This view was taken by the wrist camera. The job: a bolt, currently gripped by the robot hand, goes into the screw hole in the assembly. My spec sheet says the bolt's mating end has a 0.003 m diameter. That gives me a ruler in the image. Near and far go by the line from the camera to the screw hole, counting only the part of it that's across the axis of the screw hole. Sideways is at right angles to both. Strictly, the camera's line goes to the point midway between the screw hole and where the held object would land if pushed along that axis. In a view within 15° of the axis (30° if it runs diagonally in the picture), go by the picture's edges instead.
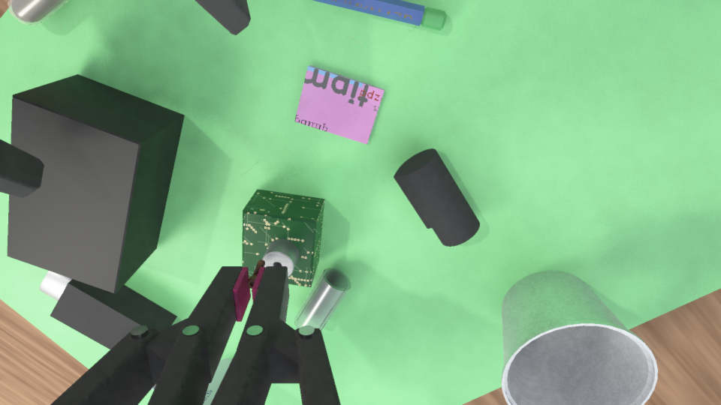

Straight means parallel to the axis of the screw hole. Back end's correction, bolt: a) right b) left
b
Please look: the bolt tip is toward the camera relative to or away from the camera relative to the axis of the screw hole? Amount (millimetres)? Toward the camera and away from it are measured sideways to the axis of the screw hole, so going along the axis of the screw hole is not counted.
toward, 0.1 mm
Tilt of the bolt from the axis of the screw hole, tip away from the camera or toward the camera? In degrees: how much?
away, 5°
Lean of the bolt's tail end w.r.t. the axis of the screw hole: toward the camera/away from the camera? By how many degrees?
toward, 5°
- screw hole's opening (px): [277, 266]
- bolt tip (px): [261, 262]
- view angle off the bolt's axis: 32°
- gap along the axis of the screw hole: 2.2 mm
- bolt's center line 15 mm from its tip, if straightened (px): [250, 284]
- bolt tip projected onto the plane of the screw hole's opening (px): [263, 259]
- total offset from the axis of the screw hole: 6.3 mm
